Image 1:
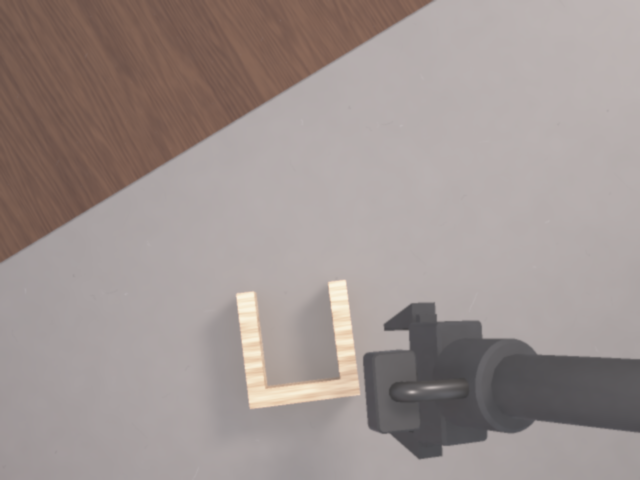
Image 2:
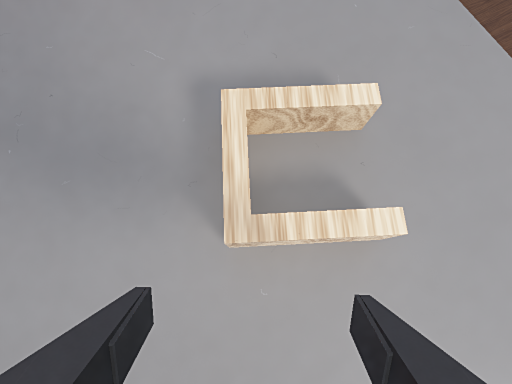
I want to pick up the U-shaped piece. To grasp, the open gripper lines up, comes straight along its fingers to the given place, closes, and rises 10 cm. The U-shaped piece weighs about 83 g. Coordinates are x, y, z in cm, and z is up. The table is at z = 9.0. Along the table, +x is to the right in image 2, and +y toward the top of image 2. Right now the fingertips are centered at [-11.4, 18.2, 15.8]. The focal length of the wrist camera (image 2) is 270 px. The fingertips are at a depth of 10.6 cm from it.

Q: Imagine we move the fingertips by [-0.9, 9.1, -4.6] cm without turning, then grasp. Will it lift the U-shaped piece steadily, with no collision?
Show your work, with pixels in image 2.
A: Open fingertips: [178, 143] and [299, 147]
Their height above the table: 2.2 cm
Way in: clear.
The fingers overlap it by 1.8 cm from their tips.
Width at the pads: 1.6 cm
Once gripped, the pads press on it head-on.
Weight: about 83 g
Center of mass: [286, 167]
The pads can hold that.
Answer: Yes

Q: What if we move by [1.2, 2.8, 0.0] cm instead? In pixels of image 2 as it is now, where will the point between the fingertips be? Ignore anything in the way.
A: [281, 237]

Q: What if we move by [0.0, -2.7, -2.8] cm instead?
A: [252, 362]
